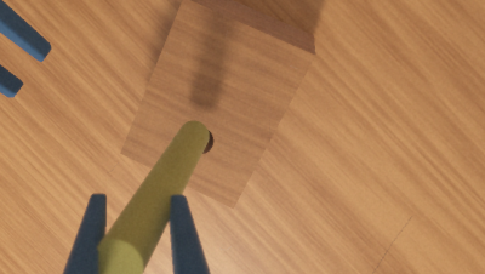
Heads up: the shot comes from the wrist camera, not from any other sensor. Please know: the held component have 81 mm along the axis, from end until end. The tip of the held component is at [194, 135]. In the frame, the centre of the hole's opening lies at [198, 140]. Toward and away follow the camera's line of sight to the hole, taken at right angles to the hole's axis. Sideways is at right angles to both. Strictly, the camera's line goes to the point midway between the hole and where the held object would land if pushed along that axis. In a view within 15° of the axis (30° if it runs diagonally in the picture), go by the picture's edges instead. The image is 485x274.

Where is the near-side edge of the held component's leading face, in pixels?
[200, 122]
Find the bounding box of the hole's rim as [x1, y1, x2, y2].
[182, 125, 213, 154]
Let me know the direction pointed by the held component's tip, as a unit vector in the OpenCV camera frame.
[0.27, -0.24, 0.93]
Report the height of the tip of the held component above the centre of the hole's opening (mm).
8.1 mm
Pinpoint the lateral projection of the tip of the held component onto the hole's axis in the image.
[193, 149]
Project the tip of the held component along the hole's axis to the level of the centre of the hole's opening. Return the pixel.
[198, 126]
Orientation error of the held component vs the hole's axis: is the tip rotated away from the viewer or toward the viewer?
Away
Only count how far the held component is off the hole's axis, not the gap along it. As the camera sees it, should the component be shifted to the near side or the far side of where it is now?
the far side
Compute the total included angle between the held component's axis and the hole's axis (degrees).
4 deg
